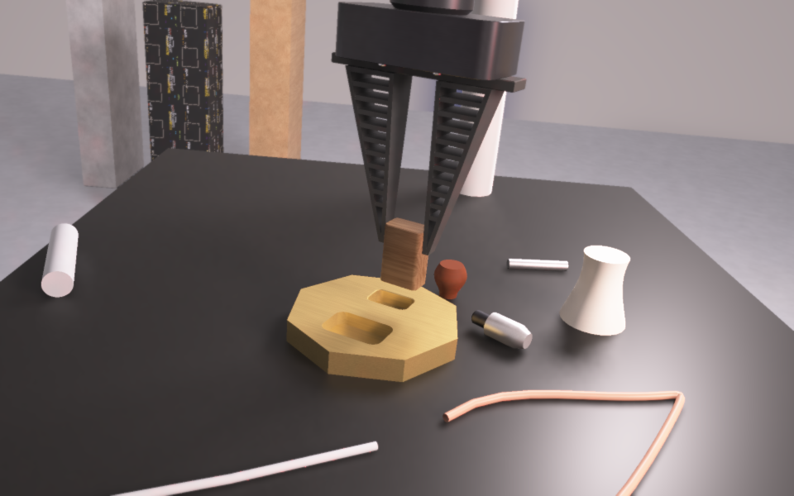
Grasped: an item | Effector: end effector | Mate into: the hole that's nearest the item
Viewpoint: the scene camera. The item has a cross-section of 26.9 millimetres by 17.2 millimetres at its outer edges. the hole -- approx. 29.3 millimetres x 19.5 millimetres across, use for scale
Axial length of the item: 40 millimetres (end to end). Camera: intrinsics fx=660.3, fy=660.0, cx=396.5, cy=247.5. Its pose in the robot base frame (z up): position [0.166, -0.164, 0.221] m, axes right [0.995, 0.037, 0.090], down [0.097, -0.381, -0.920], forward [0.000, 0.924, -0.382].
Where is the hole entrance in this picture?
(391, 299)

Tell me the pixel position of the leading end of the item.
(402, 281)

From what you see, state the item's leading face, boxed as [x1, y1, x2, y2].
[379, 272, 425, 291]

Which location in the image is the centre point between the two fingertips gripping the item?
(406, 246)

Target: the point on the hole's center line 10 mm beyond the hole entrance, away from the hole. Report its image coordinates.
(392, 286)

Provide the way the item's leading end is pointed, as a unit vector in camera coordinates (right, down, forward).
[-0.09, 0.92, 0.38]

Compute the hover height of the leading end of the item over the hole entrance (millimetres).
20.1 mm

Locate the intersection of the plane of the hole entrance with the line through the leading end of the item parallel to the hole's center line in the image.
(399, 308)

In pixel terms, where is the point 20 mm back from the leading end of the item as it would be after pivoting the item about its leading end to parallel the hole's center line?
(405, 253)

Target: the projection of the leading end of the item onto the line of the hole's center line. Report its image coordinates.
(393, 272)

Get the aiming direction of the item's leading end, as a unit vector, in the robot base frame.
[0.00, 0.00, -1.00]

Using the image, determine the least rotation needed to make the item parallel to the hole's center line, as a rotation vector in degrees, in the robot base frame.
[0, 0, 0]

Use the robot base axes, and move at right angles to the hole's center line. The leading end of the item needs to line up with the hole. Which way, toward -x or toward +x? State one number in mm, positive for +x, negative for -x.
-6.5

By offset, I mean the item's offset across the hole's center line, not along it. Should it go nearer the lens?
No

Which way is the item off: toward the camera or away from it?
Toward the camera, 12.7 mm.

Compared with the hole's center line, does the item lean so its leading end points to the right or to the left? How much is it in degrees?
0 deg

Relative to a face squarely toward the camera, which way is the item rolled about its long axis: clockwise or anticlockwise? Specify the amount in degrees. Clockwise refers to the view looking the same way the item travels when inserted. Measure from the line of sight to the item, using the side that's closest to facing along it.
Clockwise, 25 deg

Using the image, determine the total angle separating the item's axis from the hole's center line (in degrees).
0 deg
